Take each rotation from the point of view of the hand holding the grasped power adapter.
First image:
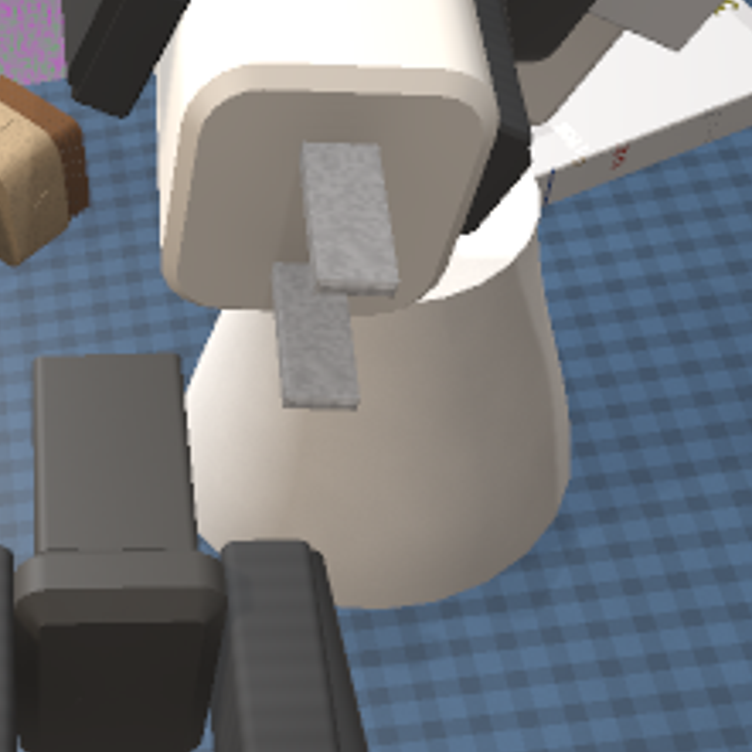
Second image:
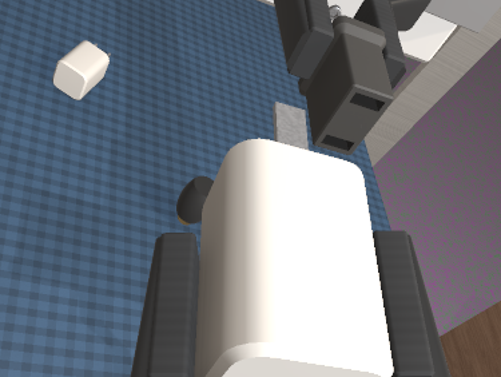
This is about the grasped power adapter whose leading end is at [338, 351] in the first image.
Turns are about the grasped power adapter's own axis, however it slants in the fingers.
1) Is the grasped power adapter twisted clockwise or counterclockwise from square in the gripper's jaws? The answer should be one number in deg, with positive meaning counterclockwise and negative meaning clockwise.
-20.3
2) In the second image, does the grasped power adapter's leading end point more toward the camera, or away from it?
away
